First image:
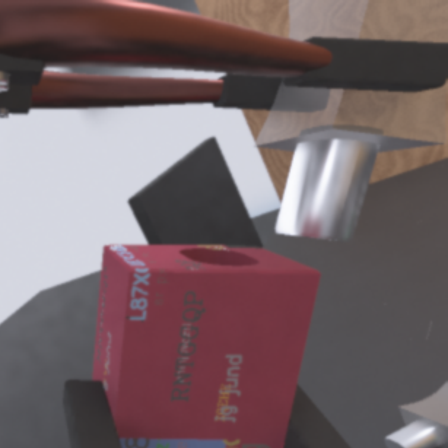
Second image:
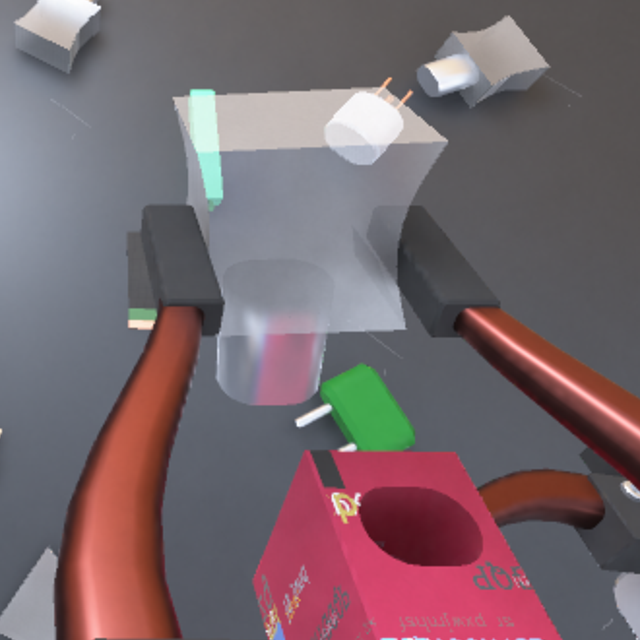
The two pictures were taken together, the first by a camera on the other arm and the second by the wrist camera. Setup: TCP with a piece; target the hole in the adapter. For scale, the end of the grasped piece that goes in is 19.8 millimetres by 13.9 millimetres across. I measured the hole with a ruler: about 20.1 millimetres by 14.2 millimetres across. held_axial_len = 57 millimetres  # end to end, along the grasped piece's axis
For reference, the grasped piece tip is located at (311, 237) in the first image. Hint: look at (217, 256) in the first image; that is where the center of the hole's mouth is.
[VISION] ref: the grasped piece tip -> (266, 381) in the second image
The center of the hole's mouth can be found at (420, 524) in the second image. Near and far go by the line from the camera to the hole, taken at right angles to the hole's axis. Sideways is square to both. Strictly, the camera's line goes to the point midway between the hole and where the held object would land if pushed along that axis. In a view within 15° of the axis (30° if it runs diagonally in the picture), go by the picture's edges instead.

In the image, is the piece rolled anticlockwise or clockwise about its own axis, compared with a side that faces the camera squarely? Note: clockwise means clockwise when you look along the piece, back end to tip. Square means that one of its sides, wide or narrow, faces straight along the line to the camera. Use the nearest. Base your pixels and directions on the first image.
Anticlockwise
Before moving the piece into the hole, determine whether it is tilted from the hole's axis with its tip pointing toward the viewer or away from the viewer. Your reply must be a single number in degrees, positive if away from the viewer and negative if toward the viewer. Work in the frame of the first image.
-8
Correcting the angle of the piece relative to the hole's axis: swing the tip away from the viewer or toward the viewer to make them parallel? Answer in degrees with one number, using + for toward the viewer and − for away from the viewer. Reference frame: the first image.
-8
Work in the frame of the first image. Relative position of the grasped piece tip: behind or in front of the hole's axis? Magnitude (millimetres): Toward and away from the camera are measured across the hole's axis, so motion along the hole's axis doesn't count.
29.3 mm behind
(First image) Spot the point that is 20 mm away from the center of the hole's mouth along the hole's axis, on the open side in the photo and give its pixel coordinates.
(232, 158)
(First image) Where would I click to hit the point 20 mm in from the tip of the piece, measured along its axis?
(334, 151)
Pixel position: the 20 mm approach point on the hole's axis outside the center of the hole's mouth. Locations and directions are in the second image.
(463, 450)
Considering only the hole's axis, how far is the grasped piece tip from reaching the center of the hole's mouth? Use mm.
1.4 mm
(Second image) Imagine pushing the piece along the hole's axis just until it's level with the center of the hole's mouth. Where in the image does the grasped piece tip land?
(264, 385)
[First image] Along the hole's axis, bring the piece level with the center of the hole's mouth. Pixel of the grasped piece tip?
(309, 243)
